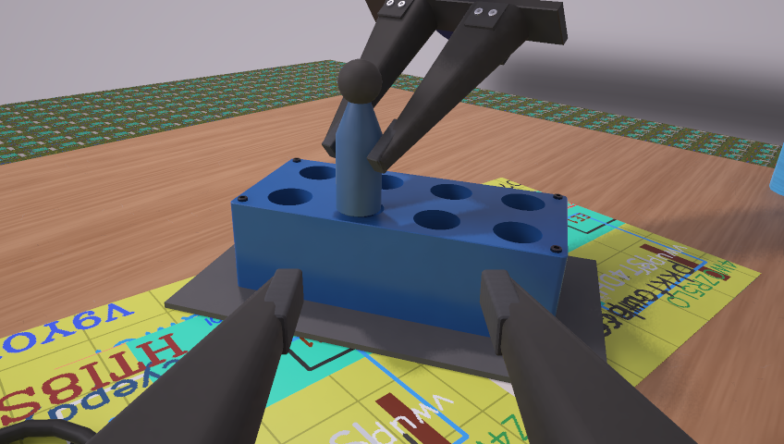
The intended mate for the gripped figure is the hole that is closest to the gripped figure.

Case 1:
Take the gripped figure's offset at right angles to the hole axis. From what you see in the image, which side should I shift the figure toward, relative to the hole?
The right
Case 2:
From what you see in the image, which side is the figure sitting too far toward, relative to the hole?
The left
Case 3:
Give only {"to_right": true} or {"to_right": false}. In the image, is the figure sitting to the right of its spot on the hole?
{"to_right": false}
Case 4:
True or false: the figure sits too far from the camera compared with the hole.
False
